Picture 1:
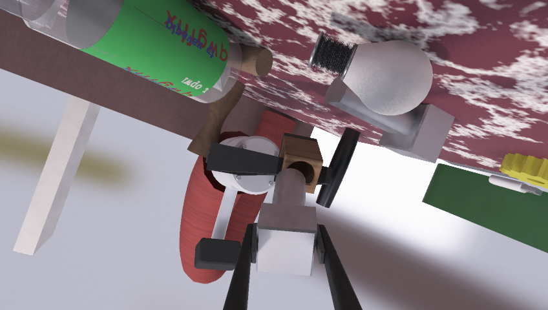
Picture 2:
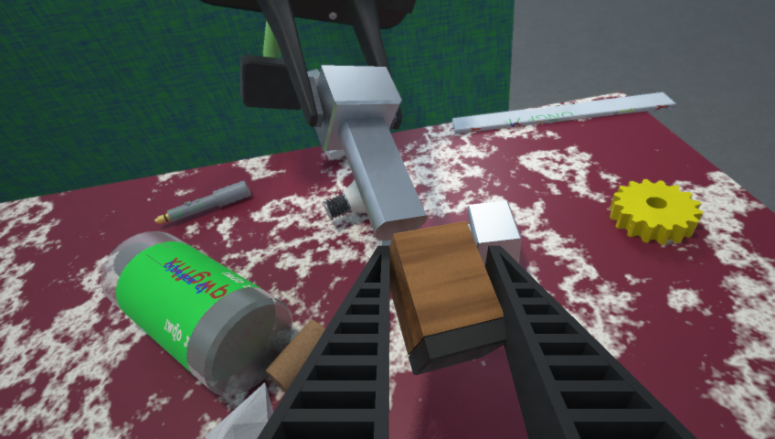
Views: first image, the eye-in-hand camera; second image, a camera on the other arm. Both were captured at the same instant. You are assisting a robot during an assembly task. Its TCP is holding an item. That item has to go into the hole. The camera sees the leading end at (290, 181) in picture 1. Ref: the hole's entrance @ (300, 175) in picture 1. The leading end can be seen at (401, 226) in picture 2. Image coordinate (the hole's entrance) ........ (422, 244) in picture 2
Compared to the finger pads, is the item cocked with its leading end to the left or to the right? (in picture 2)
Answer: Right

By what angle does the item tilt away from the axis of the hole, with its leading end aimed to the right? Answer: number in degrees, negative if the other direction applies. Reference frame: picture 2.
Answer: 4
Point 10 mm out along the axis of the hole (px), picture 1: (301, 182)
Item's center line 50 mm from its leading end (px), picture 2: (360, 123)
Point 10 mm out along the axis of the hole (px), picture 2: (414, 220)

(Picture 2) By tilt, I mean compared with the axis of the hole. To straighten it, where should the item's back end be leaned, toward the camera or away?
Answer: It should be leaned away from the camera.

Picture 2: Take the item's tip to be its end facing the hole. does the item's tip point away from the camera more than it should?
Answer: yes
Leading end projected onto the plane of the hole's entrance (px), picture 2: (406, 244)
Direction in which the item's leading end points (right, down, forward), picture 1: [0.08, -0.42, 0.90]
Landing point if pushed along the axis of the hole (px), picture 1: (290, 176)
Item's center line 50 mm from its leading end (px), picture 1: (287, 228)

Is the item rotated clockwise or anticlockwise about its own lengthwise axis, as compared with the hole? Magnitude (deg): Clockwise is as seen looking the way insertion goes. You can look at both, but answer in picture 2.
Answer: Anticlockwise, 10°

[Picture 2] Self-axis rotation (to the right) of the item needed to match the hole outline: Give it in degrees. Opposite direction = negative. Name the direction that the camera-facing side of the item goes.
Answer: -10

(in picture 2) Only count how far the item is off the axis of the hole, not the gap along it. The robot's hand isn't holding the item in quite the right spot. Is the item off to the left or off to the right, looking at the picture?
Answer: It's off to the left.

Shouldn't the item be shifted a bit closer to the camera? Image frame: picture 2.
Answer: No
